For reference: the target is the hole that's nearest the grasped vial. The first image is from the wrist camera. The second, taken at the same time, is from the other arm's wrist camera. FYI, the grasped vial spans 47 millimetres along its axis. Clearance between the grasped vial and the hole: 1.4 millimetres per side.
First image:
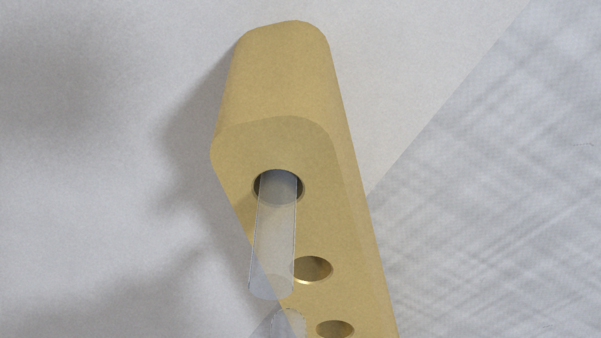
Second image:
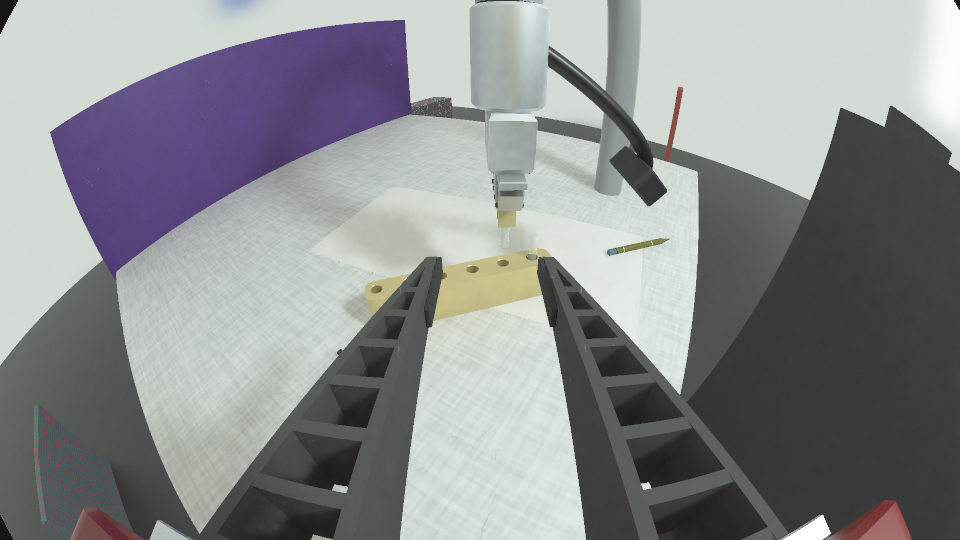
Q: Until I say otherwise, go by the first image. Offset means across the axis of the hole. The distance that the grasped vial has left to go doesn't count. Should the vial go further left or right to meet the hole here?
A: right

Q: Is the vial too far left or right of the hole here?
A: left

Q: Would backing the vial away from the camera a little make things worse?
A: No

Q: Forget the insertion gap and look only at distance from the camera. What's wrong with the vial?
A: Too close to the camera.
